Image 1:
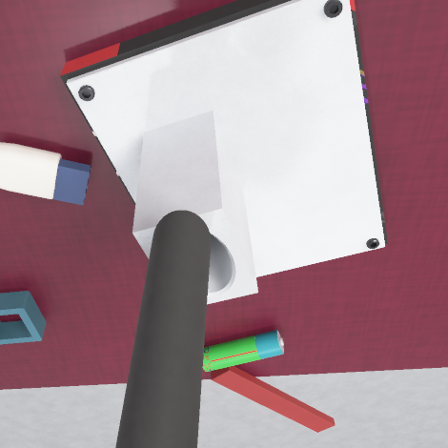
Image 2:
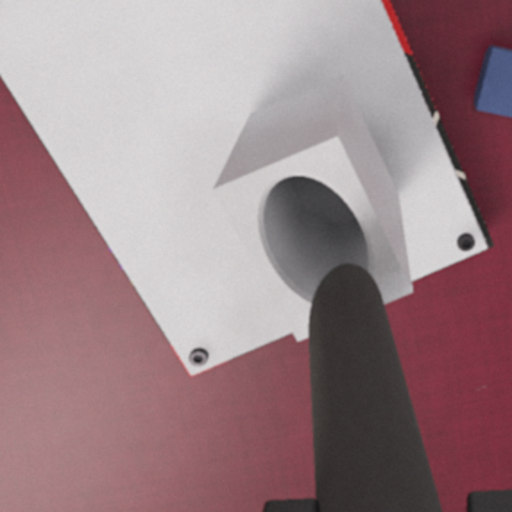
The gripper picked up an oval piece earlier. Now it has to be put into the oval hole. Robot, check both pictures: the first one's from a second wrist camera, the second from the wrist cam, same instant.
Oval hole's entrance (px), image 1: (199, 264)
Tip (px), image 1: (181, 244)
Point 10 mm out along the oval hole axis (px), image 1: (200, 289)
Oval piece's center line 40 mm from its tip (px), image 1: (164, 385)
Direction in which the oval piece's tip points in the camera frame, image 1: [0.08, -0.71, 0.70]
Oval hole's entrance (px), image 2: (317, 242)
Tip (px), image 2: (347, 327)
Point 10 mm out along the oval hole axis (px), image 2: (314, 265)
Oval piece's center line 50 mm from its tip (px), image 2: (373, 490)
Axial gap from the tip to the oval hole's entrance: 7.2 mm
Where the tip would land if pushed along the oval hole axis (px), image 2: (348, 308)
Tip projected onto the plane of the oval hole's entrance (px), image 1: (181, 226)

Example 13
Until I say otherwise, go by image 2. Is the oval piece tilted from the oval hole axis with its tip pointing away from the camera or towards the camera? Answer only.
Away

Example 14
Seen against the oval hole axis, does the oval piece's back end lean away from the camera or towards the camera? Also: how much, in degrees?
Towards, 6 deg

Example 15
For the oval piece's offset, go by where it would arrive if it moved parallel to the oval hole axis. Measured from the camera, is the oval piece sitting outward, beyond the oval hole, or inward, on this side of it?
Outward

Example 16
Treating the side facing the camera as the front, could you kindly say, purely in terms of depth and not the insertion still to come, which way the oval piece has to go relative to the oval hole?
Toward the front

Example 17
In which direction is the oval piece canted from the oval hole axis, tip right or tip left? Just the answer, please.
Left

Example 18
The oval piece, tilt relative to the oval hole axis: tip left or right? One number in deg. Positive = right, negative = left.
-5

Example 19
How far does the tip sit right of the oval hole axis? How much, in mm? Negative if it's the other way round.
+7.5

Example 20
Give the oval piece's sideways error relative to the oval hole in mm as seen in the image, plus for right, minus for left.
+7.5 mm

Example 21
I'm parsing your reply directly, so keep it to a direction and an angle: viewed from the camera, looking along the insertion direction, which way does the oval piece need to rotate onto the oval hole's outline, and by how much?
counterclockwise 24°

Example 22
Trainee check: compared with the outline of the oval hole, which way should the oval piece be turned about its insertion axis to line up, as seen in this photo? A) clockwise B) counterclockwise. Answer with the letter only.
B

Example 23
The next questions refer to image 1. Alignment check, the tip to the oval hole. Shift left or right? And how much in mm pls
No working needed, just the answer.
Right, 5.1 mm

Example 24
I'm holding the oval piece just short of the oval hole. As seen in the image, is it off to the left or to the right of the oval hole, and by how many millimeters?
To the left, 5.1 mm
